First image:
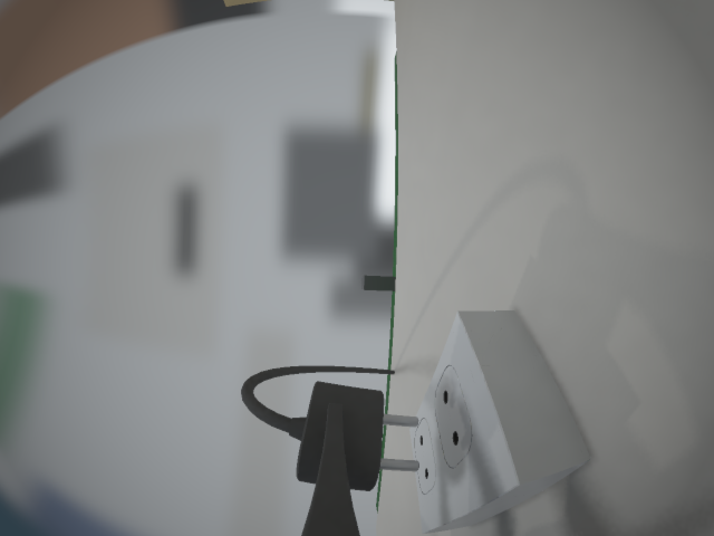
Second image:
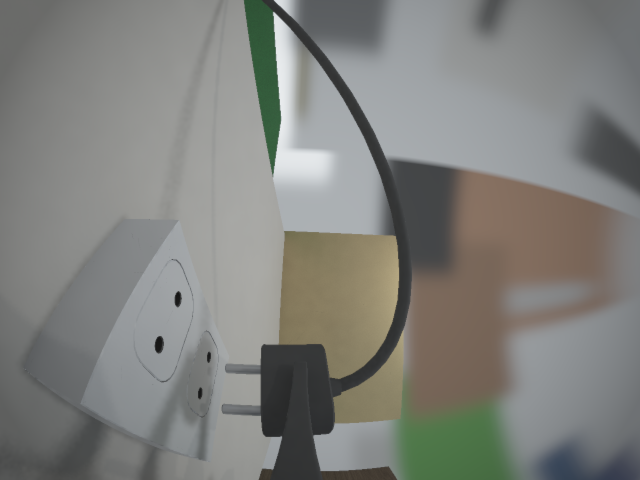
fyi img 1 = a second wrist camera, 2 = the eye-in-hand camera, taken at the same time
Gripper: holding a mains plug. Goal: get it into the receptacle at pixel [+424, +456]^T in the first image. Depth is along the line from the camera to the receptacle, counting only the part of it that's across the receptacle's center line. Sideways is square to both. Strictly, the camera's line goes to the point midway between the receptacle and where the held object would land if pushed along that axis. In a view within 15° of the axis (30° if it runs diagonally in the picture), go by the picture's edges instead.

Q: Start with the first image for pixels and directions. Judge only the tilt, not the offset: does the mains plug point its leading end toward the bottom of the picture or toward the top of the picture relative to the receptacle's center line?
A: down
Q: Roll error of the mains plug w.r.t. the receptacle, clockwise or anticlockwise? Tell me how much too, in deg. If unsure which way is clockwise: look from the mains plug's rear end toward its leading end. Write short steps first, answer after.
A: Across its leading end, its midline runs from (417, 417) to (418, 471)
Matched to the receptacle, that would run from (416, 418) to (418, 470)
So it's rolled about 2° clockwise
Answer: 2° clockwise
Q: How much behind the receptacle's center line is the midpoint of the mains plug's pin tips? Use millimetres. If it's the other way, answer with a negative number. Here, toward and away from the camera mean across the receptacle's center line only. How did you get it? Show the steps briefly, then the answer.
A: The first image: leading end at (417, 443), receptacle at (424, 456)
The second image: leading end at (223, 387), receptacle at (168, 320)
Let g be the gap along the axis, d the offset away from the first image's camera, and s the offset downward in the first image
s ≈ -6.3 mm
In the first image it looks 2.1 mm out along the axis: 0.96 g + 0.27 d + 0.01 s = 2.1
In the second image it looks 25.3 mm across the axis (down is positive): -0.8 d + 0.6 s = 25.3
Solving: g = 12.5 mm, d = -36.4 mm
Answer: -36.4
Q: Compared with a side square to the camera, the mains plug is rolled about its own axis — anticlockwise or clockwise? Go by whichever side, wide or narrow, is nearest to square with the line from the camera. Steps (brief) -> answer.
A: Across its leading end, its midline runs from (417, 417) to (418, 471)
Square to the camera, that would run from (420, 414) to (414, 472)
So it's rolled about 22° anticlockwise
Answer: anticlockwise
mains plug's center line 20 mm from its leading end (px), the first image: (365, 439)
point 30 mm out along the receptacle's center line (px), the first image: (363, 459)
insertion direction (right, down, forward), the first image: [1.00, 0.04, 0.04]
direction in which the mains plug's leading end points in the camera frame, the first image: [0.99, 0.16, -0.01]
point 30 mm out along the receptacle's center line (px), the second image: (255, 331)
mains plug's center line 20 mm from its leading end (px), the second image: (272, 389)
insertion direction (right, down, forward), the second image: [-1.00, -0.04, -0.04]
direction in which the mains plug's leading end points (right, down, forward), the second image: [-0.98, -0.03, -0.17]
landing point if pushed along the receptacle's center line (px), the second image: (196, 383)
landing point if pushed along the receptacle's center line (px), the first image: (448, 440)
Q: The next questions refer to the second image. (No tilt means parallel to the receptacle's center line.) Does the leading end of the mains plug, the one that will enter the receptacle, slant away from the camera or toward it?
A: toward
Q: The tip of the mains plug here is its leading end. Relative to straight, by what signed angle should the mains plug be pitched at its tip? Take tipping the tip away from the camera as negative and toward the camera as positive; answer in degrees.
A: -6°
